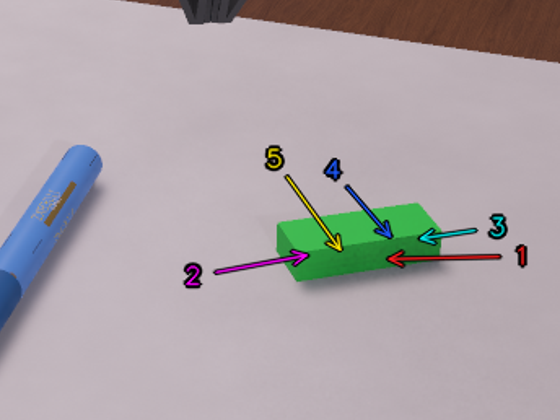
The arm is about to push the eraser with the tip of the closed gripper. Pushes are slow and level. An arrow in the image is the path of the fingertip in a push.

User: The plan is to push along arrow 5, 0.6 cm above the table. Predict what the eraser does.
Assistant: It slides, and turns counterclockwise by about 25° (seen from above).
